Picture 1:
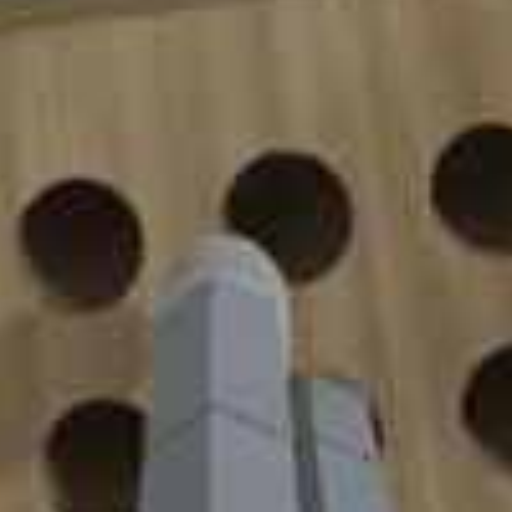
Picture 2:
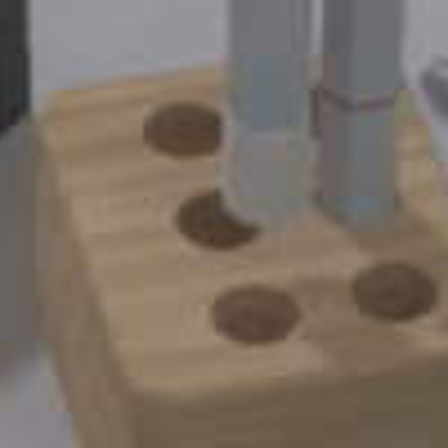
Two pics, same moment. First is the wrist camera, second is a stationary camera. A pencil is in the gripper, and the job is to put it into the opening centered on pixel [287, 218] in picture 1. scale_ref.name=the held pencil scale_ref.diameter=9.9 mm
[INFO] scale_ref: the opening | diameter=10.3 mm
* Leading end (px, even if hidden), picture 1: [220, 299]
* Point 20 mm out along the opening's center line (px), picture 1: [294, 273]
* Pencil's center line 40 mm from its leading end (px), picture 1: [221, 445]
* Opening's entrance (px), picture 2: [219, 220]
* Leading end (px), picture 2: [265, 204]
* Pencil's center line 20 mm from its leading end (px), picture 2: [269, 70]
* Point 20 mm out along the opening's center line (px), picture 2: [222, 89]
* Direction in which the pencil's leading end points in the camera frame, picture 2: [0.01, 0.80, 0.61]
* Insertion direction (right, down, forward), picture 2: [0.01, 0.80, 0.61]
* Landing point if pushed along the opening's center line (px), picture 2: [264, 248]
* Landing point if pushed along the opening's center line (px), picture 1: [220, 280]
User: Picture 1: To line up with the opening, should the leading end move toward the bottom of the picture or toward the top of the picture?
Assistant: Up
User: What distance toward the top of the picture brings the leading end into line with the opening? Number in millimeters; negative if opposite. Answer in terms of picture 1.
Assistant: +4.6
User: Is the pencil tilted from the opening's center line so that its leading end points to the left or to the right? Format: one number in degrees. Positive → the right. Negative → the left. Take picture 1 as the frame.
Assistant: 0
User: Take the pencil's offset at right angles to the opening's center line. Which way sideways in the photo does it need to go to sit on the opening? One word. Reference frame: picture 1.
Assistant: right
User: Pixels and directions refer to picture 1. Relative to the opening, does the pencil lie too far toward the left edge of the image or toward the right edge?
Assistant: It lies too far toward the left edge.
